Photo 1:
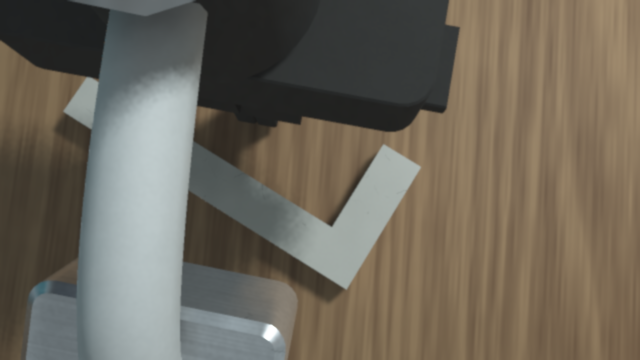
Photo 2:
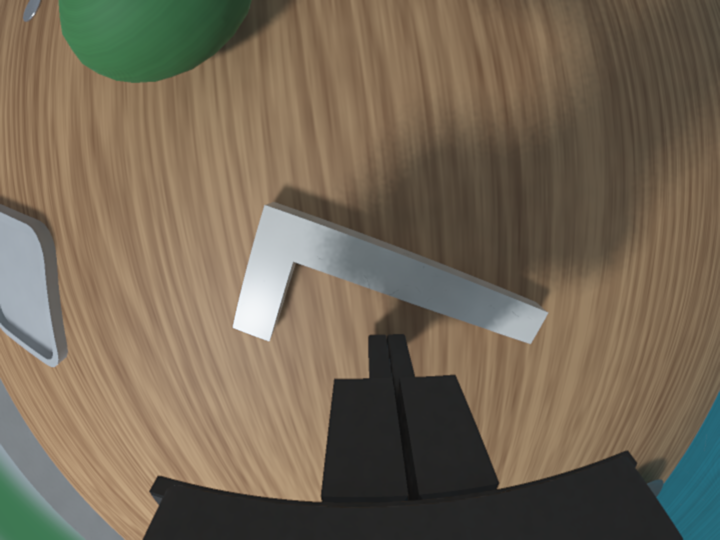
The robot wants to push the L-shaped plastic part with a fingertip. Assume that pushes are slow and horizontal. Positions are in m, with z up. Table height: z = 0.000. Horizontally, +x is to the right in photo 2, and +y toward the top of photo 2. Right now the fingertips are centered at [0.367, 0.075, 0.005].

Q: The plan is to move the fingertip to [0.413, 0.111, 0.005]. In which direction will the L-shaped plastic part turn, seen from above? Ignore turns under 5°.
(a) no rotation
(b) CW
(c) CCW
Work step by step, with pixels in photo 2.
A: The push goes from [386, 344] to [502, 262].
In photo 2, it goes mostly right.
The center of mass is at [379, 281].
The push's line passes below the center of mass.
Pushing right, below the center of mass, turns it counterclockwise.
Answer: c

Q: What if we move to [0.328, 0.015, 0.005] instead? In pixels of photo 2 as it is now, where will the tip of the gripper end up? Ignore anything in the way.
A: [306, 439]
